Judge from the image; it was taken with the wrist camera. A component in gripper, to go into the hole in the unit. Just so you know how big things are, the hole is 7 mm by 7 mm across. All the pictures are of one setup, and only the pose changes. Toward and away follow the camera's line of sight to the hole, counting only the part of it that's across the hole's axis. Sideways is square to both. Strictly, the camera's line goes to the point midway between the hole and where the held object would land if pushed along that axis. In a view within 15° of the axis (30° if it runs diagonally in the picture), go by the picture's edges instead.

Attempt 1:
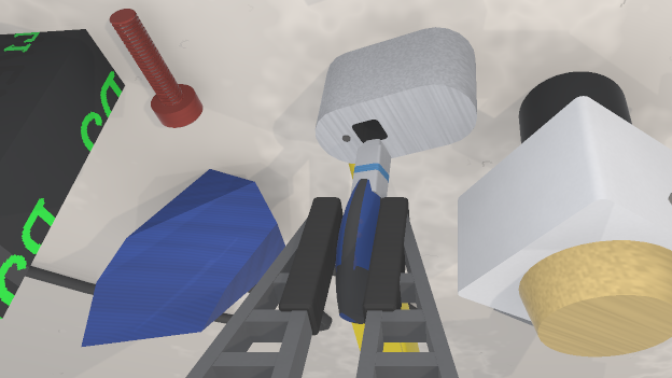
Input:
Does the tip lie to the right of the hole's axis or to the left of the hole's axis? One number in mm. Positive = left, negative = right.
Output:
-1.7
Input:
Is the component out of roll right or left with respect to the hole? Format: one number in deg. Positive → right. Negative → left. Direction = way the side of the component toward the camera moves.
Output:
1
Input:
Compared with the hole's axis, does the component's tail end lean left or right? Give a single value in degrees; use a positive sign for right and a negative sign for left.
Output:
0
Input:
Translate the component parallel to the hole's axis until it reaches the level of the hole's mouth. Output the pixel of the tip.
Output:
[378, 124]
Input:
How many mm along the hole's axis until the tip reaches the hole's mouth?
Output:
6.3 mm

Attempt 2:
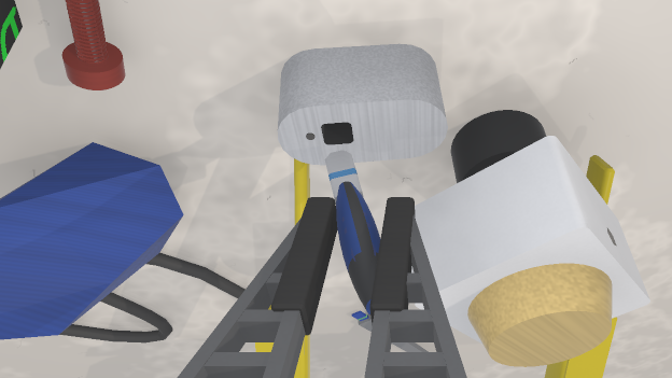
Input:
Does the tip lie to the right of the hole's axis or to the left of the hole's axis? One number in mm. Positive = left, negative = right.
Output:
0.1
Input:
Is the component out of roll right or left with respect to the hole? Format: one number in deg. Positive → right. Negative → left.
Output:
-2
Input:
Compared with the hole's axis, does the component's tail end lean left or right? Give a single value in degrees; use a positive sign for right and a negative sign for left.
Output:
9
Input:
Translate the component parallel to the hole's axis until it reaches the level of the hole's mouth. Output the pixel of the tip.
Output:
[337, 140]
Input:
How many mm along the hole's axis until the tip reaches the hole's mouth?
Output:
5.3 mm

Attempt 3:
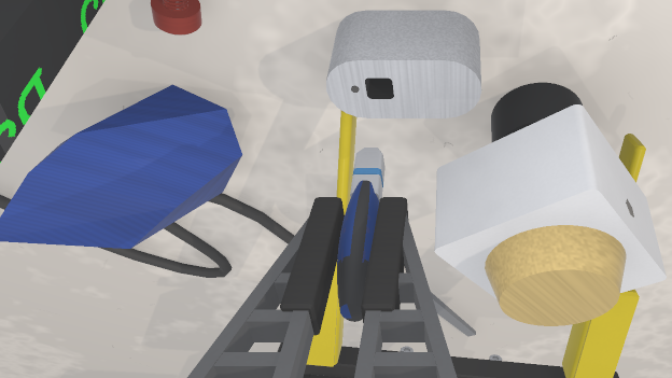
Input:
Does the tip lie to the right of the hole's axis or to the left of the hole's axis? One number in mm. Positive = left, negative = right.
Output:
0.0
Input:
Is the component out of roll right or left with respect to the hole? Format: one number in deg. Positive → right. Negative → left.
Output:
0
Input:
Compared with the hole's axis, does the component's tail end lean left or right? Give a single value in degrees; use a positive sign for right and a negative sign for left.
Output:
0
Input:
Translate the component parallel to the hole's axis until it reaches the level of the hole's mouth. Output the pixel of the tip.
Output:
[379, 88]
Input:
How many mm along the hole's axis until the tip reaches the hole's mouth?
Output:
22.2 mm

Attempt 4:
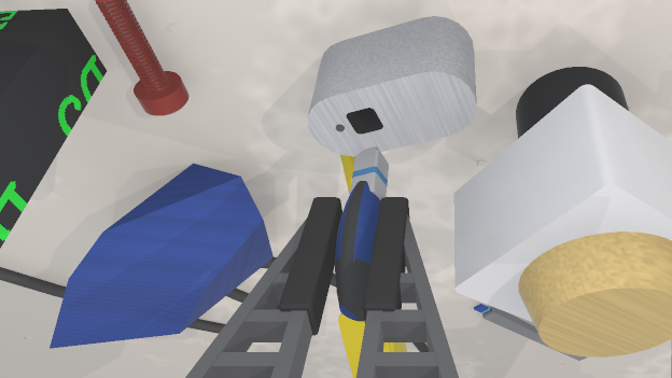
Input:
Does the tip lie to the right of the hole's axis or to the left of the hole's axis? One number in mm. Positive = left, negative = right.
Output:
-2.8
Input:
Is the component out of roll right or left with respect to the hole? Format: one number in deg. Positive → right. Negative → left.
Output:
-3
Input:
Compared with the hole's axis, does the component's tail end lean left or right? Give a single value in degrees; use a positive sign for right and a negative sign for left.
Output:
0
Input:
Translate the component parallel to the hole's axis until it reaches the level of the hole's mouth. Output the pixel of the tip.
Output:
[374, 138]
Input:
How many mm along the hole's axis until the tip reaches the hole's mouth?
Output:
4.6 mm

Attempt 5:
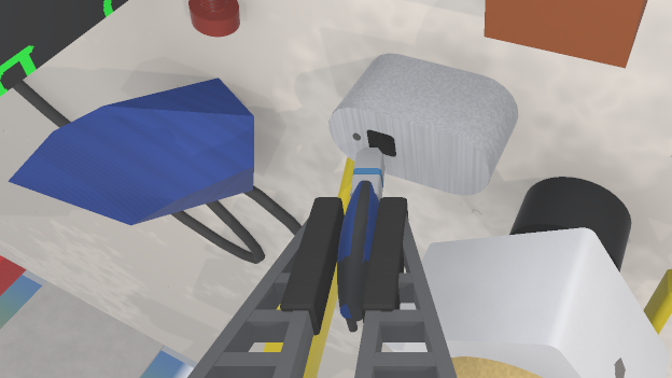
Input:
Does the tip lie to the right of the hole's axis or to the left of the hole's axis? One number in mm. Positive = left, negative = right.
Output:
0.7
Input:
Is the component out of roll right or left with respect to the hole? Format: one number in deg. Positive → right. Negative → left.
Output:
0
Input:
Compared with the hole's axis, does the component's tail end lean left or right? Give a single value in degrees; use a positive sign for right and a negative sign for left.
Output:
19
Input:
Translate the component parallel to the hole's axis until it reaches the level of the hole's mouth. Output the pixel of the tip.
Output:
[373, 150]
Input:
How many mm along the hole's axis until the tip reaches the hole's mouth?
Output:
0.8 mm

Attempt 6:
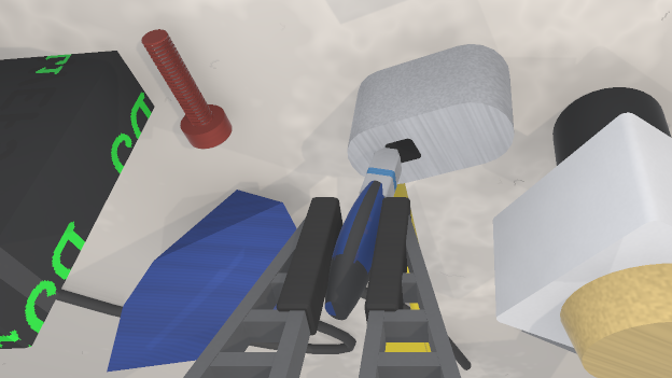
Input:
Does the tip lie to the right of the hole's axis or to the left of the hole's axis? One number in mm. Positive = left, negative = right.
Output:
2.8
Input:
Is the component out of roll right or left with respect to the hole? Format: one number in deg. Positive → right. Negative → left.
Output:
21
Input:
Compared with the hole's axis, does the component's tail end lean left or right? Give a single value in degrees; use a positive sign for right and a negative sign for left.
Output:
-10
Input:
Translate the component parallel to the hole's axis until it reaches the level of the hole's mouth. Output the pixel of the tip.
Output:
[391, 151]
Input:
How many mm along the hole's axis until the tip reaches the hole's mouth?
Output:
0.5 mm

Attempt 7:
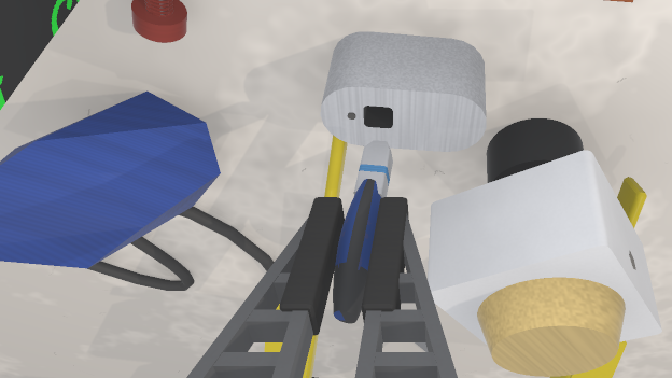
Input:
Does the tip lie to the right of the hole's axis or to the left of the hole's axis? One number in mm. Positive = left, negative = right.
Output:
-1.4
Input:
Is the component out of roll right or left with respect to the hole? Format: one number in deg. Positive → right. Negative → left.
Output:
-5
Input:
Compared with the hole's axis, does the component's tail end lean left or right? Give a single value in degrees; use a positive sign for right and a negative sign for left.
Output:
-4
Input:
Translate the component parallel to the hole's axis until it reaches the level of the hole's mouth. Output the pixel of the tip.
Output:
[384, 117]
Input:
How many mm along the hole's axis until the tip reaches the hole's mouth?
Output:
9.3 mm
